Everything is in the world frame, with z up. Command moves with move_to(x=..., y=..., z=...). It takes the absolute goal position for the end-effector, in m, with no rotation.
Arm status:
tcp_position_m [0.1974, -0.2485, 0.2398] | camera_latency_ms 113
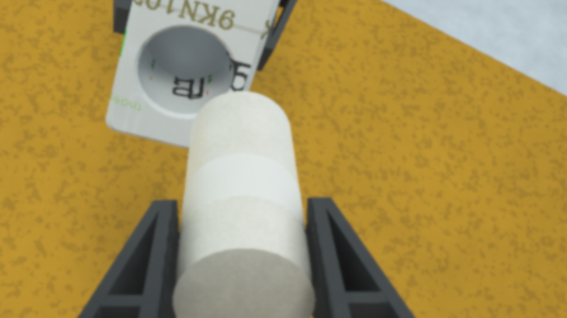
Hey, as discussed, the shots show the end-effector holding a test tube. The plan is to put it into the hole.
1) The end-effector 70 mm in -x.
move_to(x=0.1274, y=-0.2485, z=0.2398)
